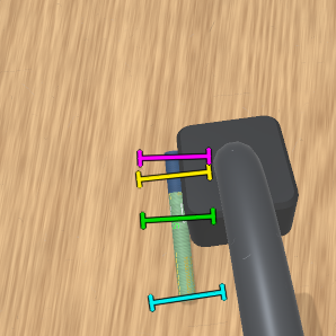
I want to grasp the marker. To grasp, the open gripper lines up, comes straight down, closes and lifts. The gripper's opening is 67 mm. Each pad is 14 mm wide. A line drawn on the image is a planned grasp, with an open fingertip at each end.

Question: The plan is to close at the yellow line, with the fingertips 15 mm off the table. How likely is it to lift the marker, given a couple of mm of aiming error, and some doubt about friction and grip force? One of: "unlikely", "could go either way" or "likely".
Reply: unlikely
